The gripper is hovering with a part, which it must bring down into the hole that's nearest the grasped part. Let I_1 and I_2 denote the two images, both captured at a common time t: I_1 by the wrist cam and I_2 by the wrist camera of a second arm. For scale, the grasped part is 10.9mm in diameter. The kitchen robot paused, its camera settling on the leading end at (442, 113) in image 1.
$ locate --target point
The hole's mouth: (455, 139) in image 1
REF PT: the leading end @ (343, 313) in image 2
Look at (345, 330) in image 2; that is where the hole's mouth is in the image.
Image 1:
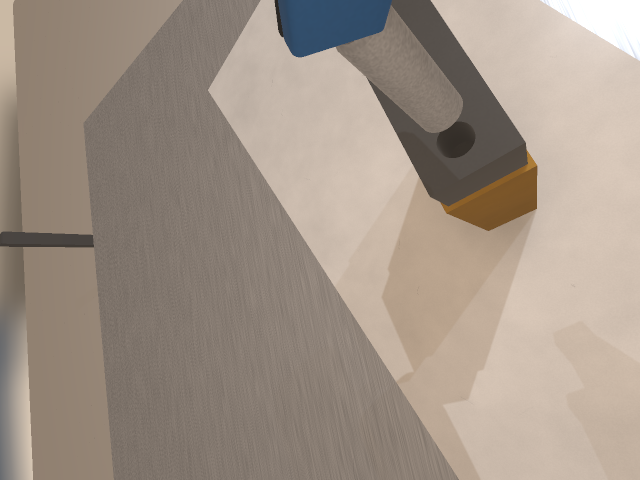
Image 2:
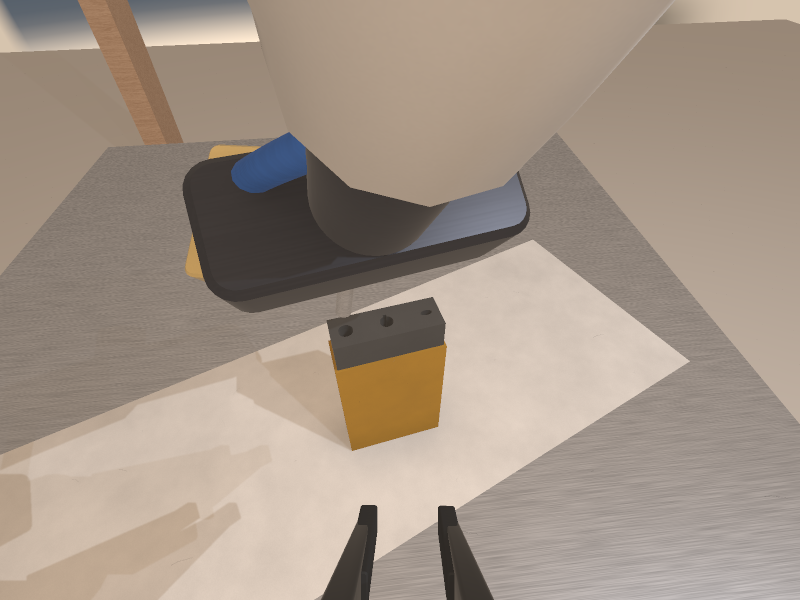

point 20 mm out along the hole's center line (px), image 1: (438, 116)
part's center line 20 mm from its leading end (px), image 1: (402, 70)
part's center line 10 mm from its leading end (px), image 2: (344, 302)
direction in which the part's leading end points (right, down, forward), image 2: [-0.15, 0.78, 0.60]
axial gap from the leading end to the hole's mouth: 20 mm
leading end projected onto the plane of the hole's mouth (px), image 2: (346, 331)
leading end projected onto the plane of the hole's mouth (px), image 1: (458, 137)
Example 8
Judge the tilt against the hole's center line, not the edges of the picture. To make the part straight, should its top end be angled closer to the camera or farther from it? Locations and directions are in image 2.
It should be angled closer to the camera.
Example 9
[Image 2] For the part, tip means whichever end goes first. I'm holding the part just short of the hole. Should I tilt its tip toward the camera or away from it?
Away from the camera.
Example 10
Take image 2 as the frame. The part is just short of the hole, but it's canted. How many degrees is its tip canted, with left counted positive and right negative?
+11°
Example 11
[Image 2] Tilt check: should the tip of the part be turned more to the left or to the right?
right
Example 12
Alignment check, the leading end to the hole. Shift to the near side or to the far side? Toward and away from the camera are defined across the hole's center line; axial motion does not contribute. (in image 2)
far side
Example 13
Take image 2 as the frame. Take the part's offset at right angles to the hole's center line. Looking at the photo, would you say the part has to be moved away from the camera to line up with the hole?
Yes
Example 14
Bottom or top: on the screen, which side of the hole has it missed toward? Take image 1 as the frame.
top
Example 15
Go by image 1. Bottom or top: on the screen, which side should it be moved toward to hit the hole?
bottom
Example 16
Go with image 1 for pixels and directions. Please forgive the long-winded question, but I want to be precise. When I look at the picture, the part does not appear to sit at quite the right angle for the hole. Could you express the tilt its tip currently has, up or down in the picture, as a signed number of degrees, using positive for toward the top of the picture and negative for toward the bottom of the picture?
-8°
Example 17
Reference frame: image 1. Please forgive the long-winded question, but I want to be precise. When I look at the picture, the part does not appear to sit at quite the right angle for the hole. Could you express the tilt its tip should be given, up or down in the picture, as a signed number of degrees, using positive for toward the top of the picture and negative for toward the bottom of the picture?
+8°
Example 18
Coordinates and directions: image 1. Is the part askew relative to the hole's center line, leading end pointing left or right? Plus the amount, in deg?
right, 10 degrees
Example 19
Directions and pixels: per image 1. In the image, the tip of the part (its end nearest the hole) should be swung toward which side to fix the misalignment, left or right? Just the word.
left
